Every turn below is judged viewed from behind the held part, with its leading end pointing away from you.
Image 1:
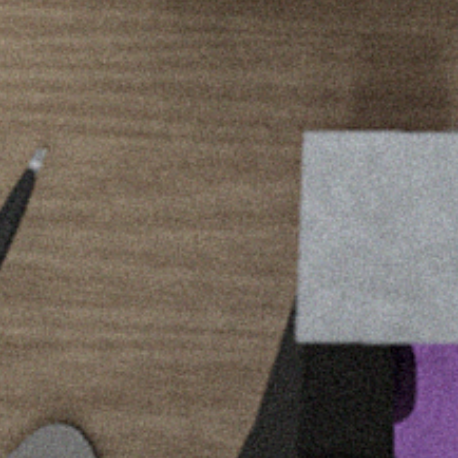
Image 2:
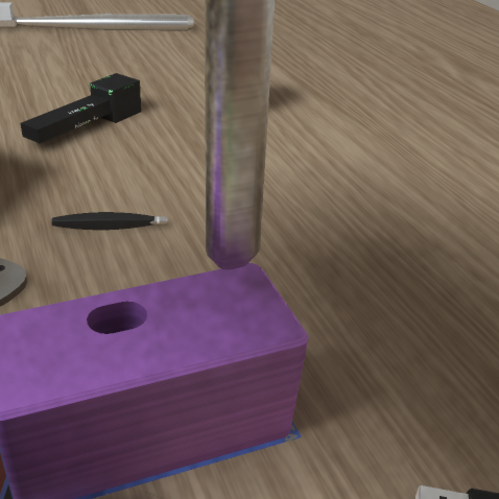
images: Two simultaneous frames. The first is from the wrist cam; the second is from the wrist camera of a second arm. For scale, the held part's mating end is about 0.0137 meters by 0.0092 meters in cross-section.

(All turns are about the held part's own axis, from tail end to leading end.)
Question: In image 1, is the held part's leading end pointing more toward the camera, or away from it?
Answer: Away
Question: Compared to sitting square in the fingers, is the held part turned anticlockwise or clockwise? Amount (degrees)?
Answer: 0 degrees
